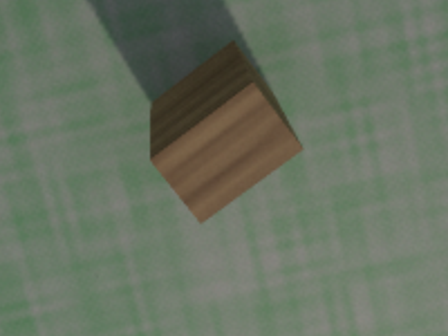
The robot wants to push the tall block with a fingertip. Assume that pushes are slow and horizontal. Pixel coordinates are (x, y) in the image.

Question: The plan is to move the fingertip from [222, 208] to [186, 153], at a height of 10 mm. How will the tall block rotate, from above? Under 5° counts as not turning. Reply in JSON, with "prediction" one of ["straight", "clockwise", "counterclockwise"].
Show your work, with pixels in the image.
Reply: In the image, it goes mostly up.
The center of mass is at [218, 123]. Projected to the push's height, it's at [213, 105].
The push's line passes left of the center of mass.
Pushing up, left of the center of mass, turns it clockwise.
Answer: {"prediction": "clockwise"}
